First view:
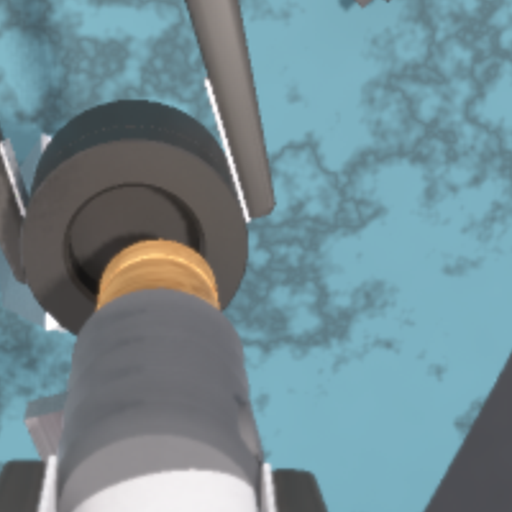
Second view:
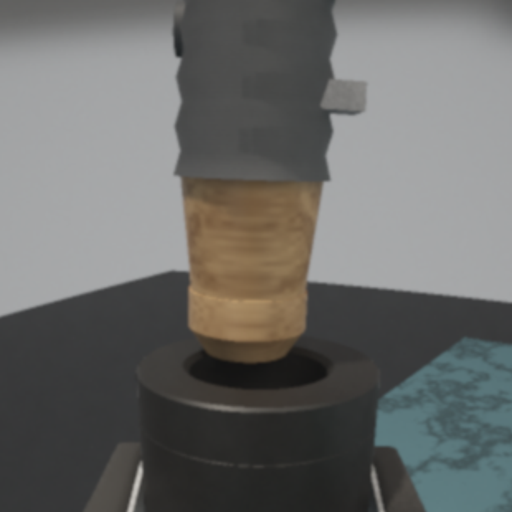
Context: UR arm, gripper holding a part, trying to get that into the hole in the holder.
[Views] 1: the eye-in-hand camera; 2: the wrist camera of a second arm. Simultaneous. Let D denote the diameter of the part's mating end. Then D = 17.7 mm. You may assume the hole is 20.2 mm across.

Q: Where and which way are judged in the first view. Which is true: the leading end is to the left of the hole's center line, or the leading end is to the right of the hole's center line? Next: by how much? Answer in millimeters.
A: right, 3.4 mm
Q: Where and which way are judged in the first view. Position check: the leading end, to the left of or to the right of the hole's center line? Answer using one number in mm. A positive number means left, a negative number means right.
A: -3.4
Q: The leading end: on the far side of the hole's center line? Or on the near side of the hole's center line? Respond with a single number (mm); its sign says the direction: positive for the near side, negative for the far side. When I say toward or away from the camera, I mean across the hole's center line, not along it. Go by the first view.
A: -5.5
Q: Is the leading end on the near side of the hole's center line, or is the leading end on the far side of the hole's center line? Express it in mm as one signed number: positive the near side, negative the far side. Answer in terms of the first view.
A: -5.5
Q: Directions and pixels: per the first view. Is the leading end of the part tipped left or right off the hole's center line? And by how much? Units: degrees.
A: right, 2 degrees
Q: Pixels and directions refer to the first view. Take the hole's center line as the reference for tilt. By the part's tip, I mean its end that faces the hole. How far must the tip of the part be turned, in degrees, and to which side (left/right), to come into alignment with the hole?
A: 2 degrees, left
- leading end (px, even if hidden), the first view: [158, 283]
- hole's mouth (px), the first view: [134, 250]
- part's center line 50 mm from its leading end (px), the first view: [158, 472]
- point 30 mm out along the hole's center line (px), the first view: [136, 344]
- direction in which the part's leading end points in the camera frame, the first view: [0.00, -0.49, 0.87]
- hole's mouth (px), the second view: [258, 363]
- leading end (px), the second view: [246, 349]
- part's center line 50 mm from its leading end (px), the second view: [257, 16]
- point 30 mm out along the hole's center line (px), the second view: [260, 152]
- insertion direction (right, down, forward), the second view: [-0.01, 0.95, 0.31]
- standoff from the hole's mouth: 0.3 mm
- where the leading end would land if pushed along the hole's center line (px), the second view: [246, 351]
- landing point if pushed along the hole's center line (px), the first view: [158, 282]
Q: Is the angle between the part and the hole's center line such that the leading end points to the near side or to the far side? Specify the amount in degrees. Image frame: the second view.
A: far side, 1 degree
